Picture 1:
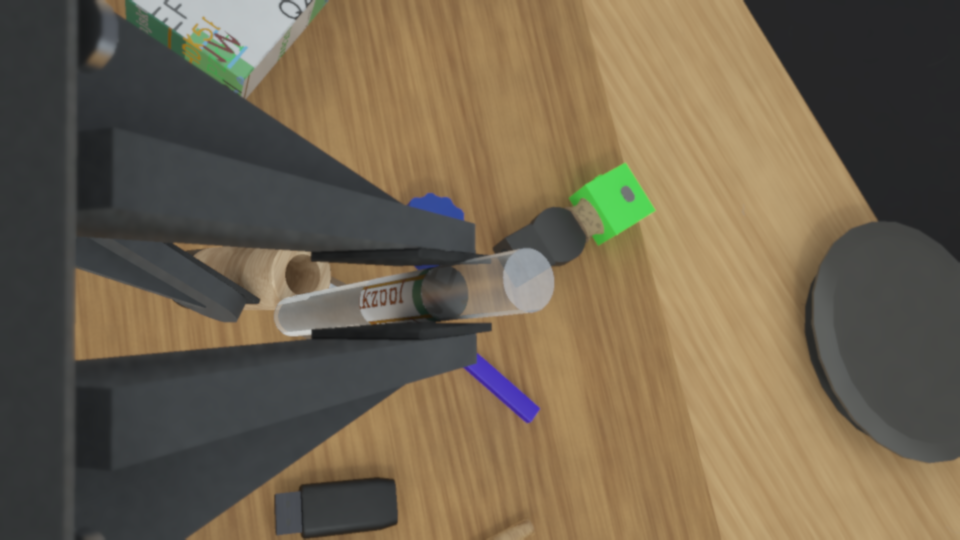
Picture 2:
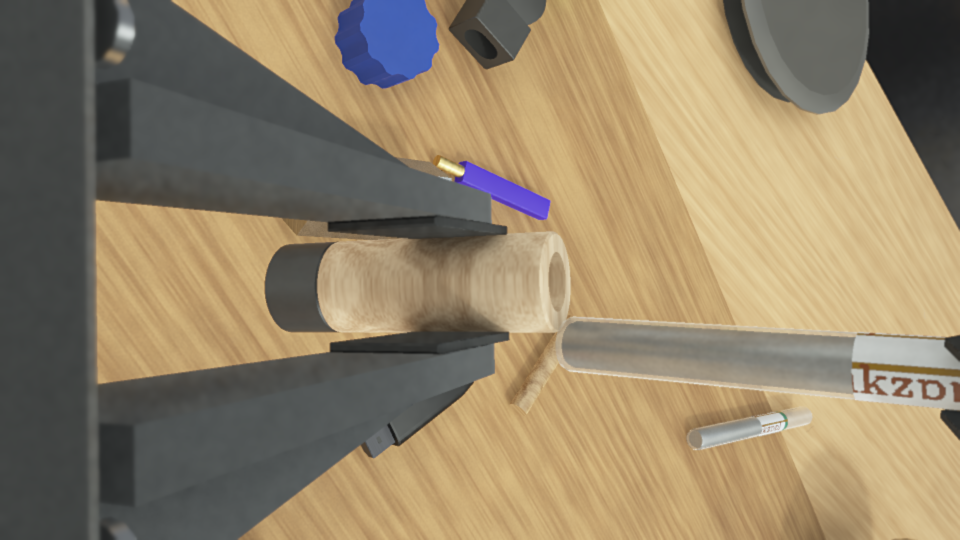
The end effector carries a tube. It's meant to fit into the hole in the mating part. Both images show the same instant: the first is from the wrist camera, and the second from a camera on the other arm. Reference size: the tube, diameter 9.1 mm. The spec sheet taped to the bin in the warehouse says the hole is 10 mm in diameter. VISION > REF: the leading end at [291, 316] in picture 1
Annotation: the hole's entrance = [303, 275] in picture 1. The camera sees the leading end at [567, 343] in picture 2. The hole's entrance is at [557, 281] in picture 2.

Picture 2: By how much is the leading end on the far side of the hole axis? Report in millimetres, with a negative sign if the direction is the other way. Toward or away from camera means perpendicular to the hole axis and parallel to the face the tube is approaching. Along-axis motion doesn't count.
+2

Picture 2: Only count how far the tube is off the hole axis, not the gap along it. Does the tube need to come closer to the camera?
Yes.

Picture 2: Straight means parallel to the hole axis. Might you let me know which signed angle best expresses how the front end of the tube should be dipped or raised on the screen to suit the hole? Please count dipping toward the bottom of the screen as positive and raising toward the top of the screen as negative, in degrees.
+3°

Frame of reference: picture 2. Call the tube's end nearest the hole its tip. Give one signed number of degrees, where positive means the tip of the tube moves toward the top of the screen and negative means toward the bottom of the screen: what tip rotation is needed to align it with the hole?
-3

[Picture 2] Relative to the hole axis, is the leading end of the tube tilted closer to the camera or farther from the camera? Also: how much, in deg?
Farther, 13°

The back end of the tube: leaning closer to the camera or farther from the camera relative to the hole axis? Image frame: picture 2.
Closer

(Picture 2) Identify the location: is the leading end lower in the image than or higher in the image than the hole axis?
Lower

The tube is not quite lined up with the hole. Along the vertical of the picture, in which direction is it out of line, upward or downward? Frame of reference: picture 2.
Downward
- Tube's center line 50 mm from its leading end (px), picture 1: [394, 300]
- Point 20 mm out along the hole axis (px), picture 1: [356, 272]
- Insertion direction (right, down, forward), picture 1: [-0.74, 0.03, 0.68]
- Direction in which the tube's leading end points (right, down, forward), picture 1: [-0.57, 0.11, 0.81]
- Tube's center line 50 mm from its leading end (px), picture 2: [900, 369]
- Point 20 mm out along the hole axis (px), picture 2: [679, 278]
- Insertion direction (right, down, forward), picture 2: [-0.93, 0.03, 0.37]
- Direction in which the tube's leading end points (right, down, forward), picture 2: [-0.82, -0.01, 0.57]
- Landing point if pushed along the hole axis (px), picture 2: [561, 343]
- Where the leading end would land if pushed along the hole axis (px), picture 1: [288, 316]
